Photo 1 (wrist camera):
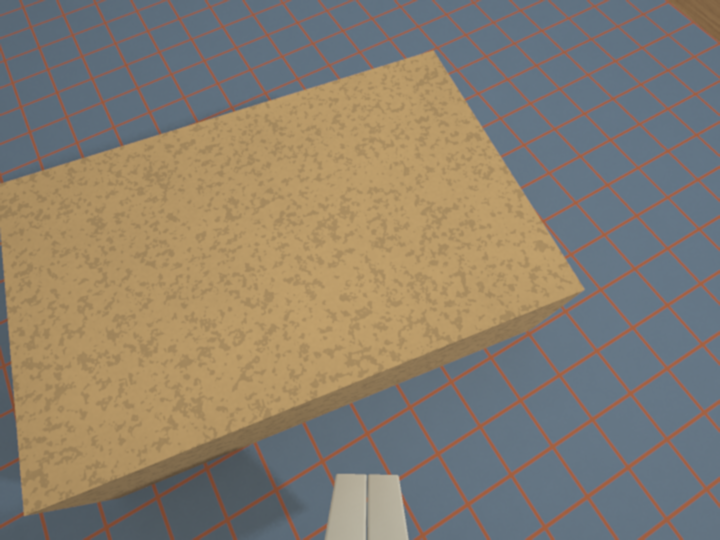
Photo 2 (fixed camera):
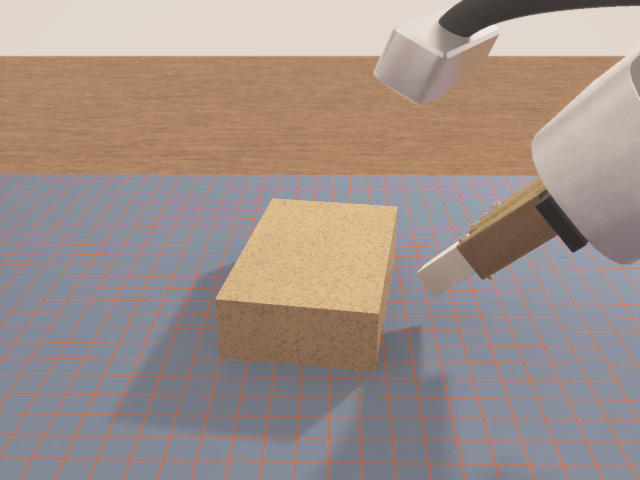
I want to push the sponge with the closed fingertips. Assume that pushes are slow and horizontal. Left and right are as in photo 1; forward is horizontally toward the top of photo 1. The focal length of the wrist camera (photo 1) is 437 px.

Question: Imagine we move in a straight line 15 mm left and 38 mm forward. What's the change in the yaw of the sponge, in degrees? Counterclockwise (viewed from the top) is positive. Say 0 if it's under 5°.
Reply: 0

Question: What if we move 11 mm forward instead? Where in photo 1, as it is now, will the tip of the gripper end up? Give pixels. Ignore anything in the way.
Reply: (366, 440)

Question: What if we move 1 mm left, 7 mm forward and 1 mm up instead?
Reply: (360, 466)
